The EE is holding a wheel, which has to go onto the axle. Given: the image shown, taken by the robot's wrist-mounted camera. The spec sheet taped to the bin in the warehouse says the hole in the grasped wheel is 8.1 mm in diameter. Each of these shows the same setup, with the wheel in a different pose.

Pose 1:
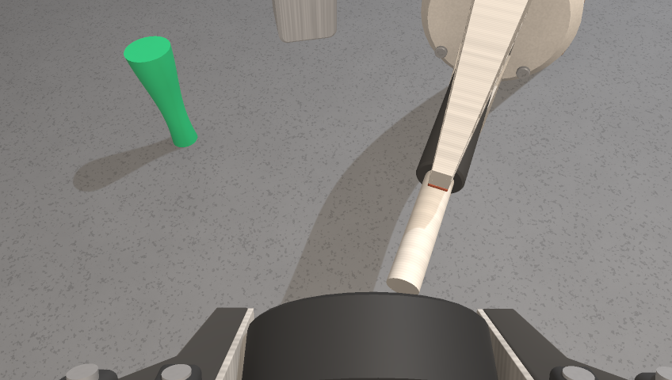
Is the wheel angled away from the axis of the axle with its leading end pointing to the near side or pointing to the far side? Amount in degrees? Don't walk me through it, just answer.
Near side, 1 deg
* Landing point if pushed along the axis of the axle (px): (383, 286)
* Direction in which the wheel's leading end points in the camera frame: [0.01, -0.83, 0.55]
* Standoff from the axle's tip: 1.17 cm

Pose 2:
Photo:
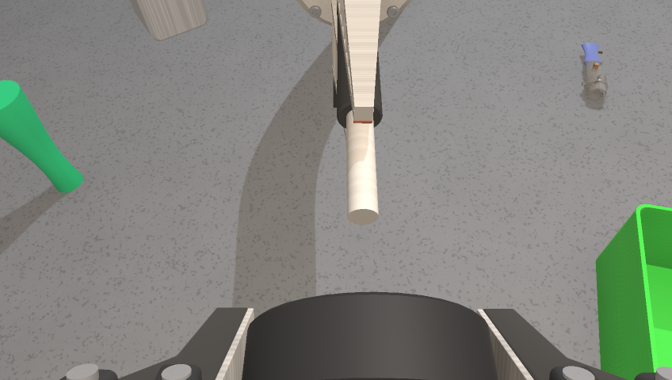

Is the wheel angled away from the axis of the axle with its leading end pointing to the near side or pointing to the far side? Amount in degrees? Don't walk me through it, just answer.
0 deg
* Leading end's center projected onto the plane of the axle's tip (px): (362, 226)
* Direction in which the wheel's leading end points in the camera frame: [0.01, -0.83, 0.55]
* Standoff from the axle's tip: 2.68 cm

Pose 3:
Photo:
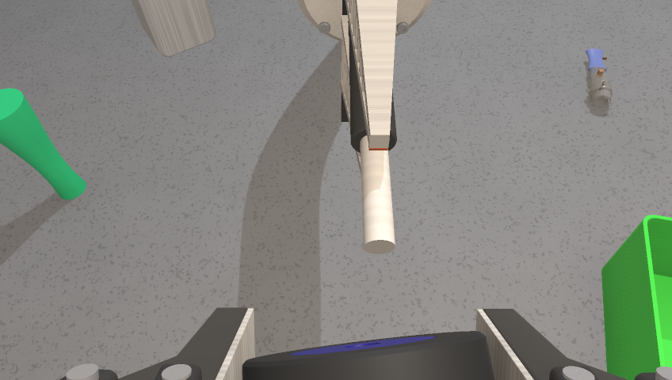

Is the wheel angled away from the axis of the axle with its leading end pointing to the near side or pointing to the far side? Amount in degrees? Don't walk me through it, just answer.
Near side, 17 deg
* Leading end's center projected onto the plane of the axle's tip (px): (360, 250)
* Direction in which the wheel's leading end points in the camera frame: [-0.12, -0.95, 0.29]
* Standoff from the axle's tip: 2.26 cm

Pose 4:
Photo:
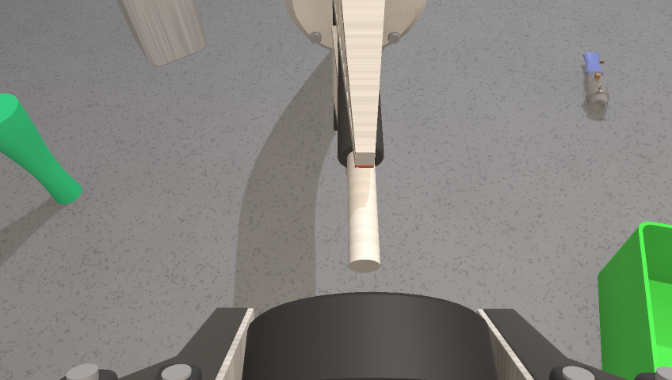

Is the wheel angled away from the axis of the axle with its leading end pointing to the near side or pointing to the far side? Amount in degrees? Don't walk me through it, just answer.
0 deg
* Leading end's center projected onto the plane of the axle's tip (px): (364, 266)
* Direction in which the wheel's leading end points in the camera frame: [0.01, -0.83, 0.55]
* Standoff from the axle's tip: 1.59 cm
